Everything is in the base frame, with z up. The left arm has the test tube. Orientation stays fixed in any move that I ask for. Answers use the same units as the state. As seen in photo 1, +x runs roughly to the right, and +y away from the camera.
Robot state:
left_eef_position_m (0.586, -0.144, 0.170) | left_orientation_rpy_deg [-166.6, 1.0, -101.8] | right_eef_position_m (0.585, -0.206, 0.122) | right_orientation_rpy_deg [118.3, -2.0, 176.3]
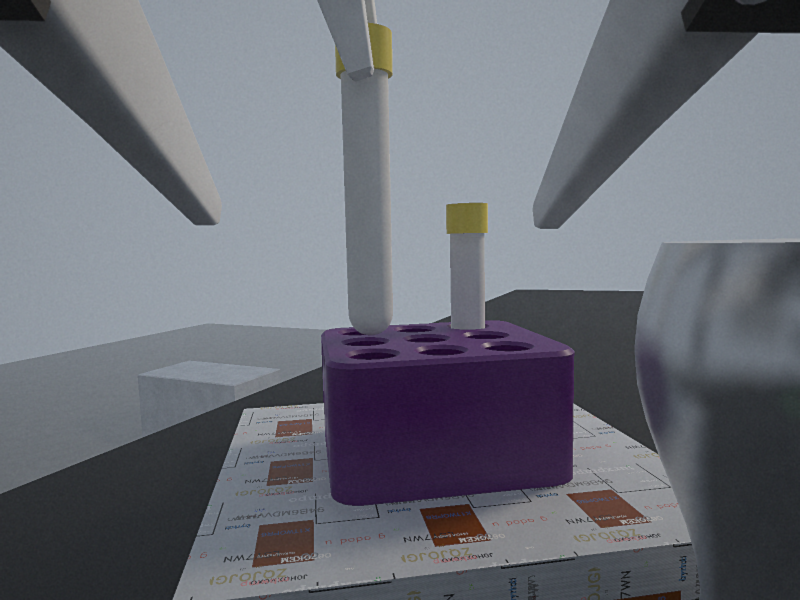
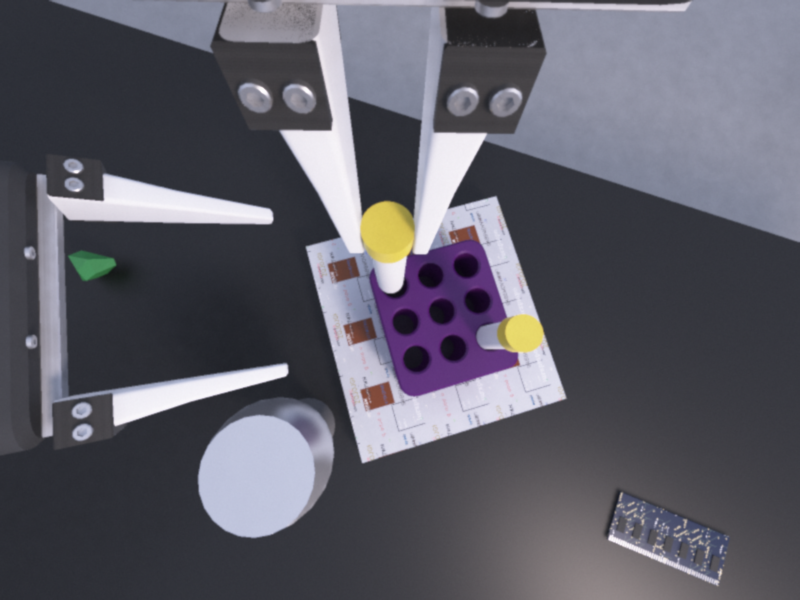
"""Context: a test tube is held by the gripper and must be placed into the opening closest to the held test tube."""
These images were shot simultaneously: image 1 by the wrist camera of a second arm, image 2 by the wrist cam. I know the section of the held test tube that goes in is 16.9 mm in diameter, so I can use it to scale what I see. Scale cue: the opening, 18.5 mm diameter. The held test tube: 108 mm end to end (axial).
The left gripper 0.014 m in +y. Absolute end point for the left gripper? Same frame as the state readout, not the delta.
(0.586, -0.130, 0.170)
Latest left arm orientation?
[-166.6, 1.0, -101.8]
